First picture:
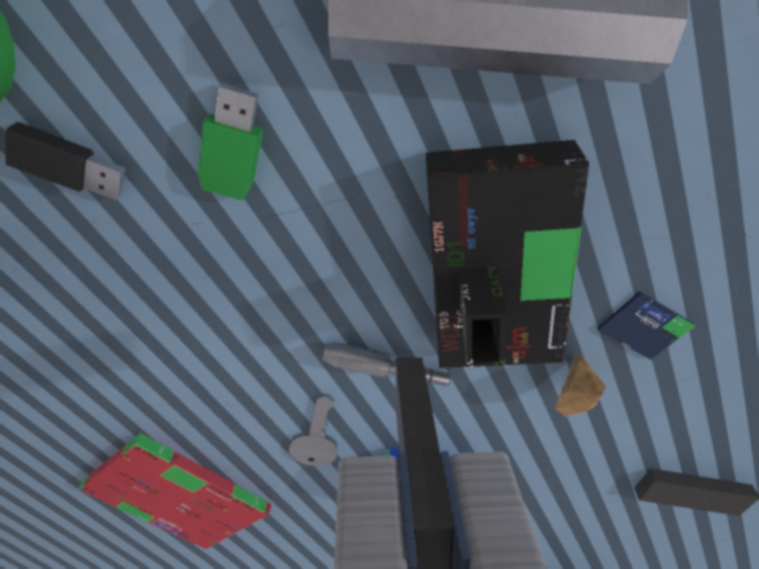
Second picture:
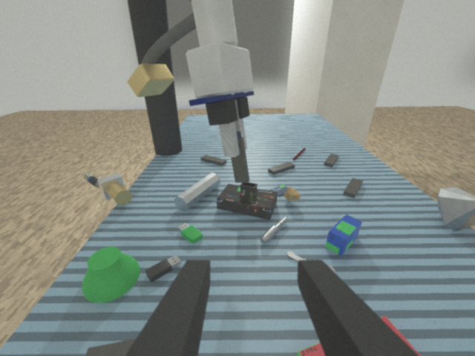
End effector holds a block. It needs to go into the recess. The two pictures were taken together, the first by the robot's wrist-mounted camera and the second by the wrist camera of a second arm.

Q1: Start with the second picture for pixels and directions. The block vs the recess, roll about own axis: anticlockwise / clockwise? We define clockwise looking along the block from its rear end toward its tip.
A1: clockwise

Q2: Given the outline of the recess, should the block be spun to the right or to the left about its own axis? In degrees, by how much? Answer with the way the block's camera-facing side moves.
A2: 5.2° right

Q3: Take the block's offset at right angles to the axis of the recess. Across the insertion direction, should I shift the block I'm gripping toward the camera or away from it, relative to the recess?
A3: I should shift it away from the camera.

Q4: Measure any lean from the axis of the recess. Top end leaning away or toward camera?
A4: away

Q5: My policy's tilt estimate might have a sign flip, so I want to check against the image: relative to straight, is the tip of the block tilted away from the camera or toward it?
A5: The tip is tilted toward the camera.

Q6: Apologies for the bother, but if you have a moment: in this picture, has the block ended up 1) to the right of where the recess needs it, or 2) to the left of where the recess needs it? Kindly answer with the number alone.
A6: 2

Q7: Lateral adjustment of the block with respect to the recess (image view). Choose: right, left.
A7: Right

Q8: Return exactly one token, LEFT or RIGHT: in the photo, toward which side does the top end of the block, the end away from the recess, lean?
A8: LEFT

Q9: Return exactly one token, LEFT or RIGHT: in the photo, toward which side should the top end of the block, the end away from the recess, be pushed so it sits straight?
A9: RIGHT
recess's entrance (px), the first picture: (485, 341)
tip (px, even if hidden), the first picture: (408, 382)
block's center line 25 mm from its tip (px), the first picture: (416, 439)
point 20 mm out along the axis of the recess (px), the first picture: (493, 387)
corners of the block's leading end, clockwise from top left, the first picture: (396, 358), (420, 357), (419, 405), (396, 406)
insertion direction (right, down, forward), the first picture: [0.04, -0.60, 0.80]
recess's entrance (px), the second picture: (248, 184)
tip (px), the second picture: (242, 181)
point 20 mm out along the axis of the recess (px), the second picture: (249, 172)
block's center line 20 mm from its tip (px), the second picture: (240, 168)
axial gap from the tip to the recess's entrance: 18 mm
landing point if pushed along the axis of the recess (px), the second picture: (242, 192)
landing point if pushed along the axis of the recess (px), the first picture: (408, 342)

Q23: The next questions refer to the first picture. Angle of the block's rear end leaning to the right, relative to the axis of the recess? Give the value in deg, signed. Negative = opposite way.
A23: 5.8

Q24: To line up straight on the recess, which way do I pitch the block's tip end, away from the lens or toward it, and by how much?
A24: Toward the lens, 10.8°

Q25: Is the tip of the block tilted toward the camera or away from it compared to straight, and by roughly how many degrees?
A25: Away from the camera, 10.8°
